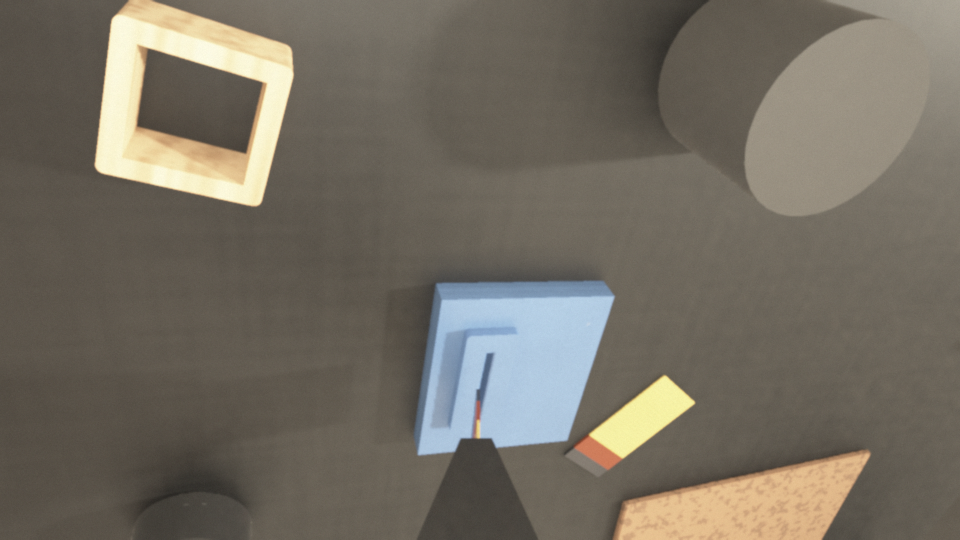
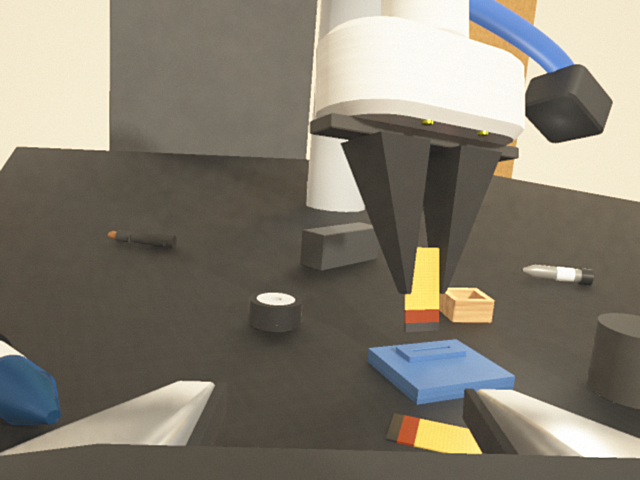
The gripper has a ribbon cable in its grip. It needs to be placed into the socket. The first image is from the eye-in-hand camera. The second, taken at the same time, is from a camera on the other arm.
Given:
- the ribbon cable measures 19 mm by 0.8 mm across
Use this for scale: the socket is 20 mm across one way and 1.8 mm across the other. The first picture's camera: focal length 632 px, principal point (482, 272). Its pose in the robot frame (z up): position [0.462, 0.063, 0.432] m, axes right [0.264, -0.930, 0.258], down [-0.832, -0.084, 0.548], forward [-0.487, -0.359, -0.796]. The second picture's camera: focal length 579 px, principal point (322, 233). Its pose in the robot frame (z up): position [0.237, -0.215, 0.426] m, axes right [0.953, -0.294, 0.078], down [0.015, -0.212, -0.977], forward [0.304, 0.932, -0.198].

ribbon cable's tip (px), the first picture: (474, 420)
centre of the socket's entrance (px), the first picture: (483, 385)
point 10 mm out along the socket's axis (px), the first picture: (495, 416)
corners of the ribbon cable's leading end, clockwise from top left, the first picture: (476, 388), (479, 389), (472, 450), (469, 450)
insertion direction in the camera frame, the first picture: [-0.26, -0.55, 0.80]
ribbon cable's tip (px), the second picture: (422, 331)
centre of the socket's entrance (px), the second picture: (431, 348)
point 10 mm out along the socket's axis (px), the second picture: (433, 327)
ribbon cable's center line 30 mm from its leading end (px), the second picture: (422, 265)
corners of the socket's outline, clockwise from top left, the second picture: (411, 349), (448, 345), (450, 347), (413, 351)
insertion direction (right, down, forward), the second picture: [-0.08, 0.98, 0.20]
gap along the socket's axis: 7 mm
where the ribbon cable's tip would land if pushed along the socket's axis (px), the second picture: (420, 346)
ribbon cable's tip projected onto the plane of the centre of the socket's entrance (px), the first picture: (466, 398)

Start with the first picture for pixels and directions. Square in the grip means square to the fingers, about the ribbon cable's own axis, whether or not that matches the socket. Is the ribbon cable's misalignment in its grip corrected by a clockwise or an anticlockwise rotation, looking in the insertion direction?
Anticlockwise

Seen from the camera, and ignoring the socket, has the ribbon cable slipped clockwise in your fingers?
Yes

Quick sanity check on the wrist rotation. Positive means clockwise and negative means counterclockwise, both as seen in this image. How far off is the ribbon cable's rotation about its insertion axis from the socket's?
-4°

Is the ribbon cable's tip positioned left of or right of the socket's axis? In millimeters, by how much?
left, 5 mm

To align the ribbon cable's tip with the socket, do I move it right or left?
right

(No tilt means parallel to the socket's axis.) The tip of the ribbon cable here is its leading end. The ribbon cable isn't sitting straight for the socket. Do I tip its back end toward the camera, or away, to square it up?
Away

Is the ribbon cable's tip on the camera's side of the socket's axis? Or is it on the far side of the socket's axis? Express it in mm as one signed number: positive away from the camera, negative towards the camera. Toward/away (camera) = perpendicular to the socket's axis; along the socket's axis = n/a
2

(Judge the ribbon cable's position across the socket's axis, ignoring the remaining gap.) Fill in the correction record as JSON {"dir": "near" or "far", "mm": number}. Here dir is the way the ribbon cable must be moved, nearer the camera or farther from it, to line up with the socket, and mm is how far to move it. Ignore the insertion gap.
{"dir": "near", "mm": 2}

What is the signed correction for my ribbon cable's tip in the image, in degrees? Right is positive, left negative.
-12°

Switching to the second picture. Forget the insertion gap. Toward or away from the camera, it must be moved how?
Toward the camera

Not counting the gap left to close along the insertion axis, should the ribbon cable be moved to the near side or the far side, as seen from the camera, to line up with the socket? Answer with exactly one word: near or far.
near
